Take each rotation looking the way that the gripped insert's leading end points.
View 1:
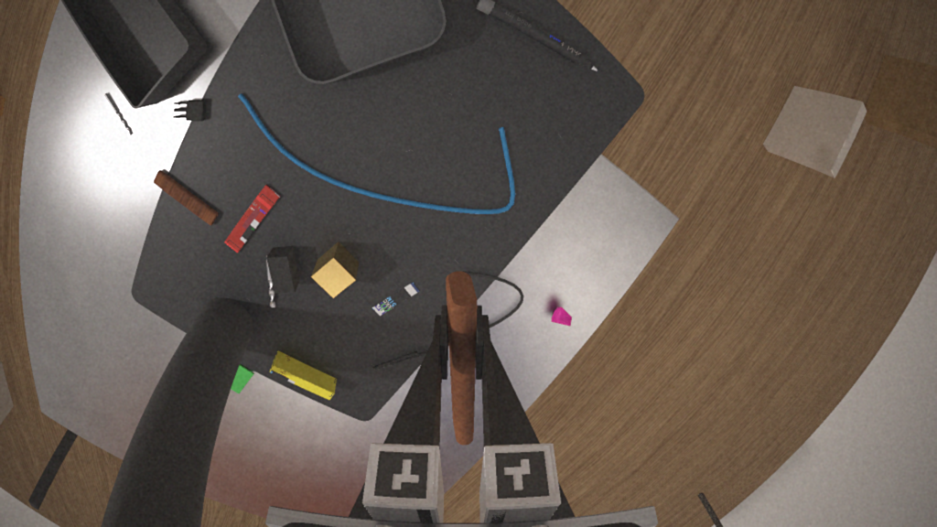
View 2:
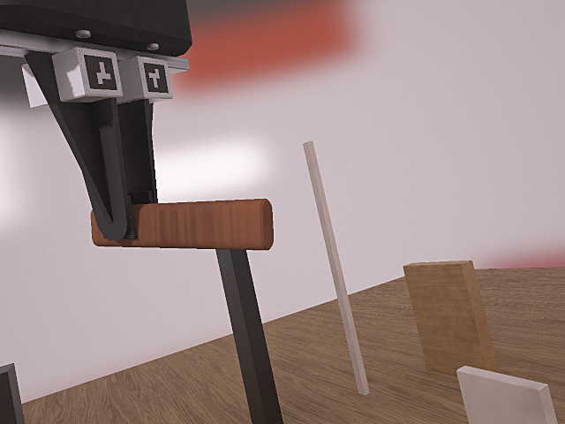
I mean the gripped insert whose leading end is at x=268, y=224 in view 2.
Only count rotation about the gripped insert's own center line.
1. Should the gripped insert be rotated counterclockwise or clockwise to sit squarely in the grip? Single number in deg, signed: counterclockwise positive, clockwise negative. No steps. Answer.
-9
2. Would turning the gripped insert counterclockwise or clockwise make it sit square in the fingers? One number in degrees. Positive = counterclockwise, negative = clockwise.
-9
